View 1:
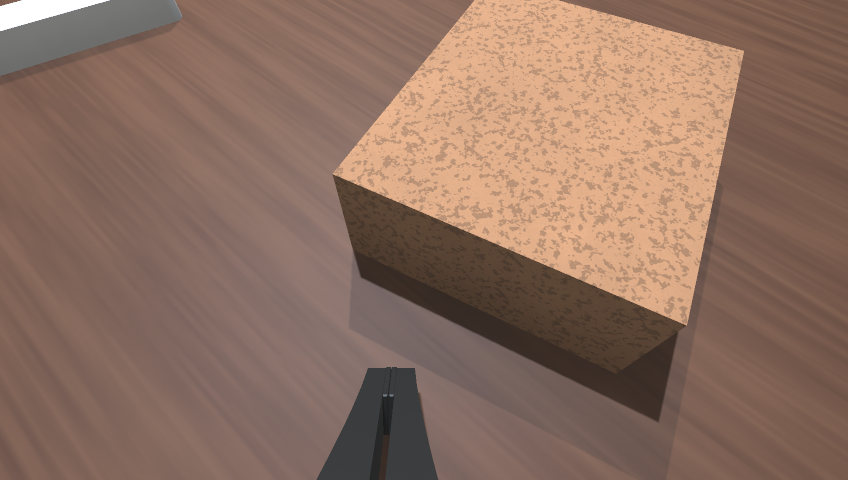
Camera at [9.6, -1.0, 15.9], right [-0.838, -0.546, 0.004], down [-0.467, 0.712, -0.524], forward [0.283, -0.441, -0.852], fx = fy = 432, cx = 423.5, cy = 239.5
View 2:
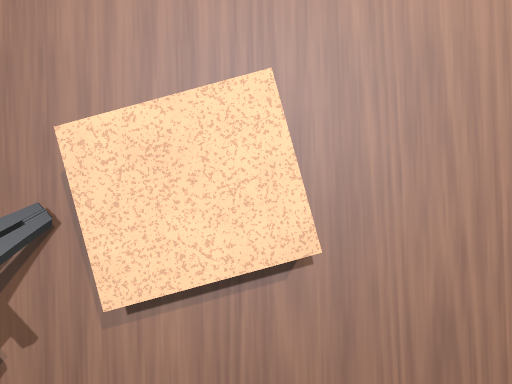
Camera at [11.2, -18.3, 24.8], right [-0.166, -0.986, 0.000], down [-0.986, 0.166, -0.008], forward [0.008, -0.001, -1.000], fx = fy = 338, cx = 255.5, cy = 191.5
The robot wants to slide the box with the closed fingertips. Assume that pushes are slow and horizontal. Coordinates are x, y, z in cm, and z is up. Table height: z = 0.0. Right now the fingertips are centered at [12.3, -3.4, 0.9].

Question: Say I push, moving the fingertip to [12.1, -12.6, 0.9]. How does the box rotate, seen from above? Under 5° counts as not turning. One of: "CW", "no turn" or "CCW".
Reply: no turn
